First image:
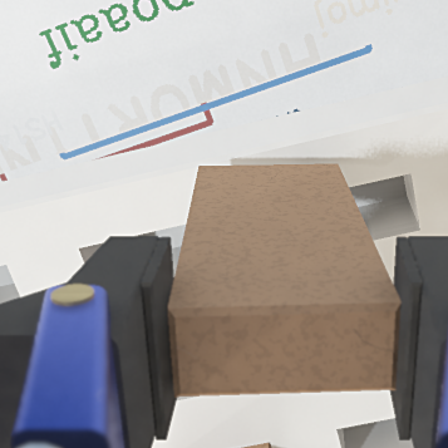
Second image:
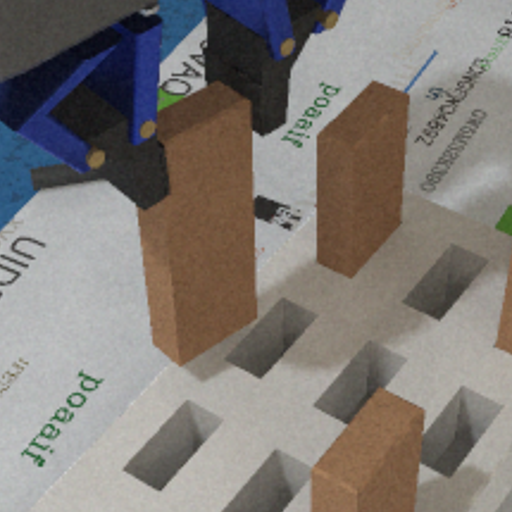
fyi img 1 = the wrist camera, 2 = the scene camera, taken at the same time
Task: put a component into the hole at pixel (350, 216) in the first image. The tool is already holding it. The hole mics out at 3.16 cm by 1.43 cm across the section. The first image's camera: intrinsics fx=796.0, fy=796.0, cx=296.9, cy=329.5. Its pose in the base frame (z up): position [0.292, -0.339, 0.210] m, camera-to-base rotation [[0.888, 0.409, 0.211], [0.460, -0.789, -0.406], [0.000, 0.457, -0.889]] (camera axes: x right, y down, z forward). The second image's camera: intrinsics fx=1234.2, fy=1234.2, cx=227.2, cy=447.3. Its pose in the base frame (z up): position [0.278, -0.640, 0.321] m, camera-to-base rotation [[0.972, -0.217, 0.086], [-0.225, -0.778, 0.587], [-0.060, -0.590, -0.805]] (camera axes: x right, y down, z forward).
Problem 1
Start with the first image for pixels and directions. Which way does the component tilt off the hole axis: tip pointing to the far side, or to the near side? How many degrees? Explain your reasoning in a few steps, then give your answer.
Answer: If it were straight, the component would be seen about 18° from end-on
It's seen about 15° from end-on
Its back end leans 18 - 15 = 3° to the near side, so its tip points to the far side
So: Far side, 3°

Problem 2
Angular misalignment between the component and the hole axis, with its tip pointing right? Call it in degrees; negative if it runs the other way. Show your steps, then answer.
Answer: Tip at (269,193)
50 mm back along its center line: (277,273)
If it were straight, that would be at (259,284)
The difference has a component of 18.8 px right
At about 5.98 px/mm, that's 18.8 / 5.98 = 3.1 mm
Its back end leans asin(3.1 / 50) = 4° that way, so its tip points left
So: -4

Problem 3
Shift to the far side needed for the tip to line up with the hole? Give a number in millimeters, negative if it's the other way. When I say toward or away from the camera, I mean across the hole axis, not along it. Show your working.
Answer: The first image: tip at (269,193), hole at (350,216)
The second image: tip at (205,333), hole at (271,337)
Let g be the gap along the axis, d the offset away from the first image's camera, and s the offset to the right in the first image
s ≈ -18.5 mm
In the first image it looks -8.5 mm out along the axis: 0.33 g + 0.93 d + 0.14 s = -8.5
In the second image it looks 2.1 mm out along the axis: 0.66 g - 0.55 d + 0.51 s = 2.1
Solving: g = 9.4 mm, d = -9.7 mm
So: 9.7

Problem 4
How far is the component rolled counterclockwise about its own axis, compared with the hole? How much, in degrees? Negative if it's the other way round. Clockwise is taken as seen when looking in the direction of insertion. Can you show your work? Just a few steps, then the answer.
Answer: Across its tip, its midline runs from (204,194) to (332,192)
Matched to the hole, that would run from (207,208) to (331,177)
So it's rolled about 13° clockwise
So: -13

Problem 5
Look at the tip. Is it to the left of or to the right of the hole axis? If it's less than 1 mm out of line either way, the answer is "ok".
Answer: Left

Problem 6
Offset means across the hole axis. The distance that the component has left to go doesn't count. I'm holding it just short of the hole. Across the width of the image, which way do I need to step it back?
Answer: To the right.
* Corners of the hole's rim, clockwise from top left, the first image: (279,203), (410,173), (420,230), (293,257)
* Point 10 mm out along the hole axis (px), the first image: (353,231)
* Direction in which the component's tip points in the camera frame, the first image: [-0.06, -0.42, 0.90]
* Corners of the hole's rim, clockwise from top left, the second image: (282,296), (319,315), (261,379), (223,359)
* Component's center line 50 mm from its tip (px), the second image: (195,203)
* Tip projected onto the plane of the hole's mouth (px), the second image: (207,353)
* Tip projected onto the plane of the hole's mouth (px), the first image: (270,181)

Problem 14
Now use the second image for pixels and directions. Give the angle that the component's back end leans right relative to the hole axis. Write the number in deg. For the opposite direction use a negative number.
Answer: 1

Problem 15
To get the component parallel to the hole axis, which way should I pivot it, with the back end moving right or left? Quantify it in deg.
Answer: Left, 1°
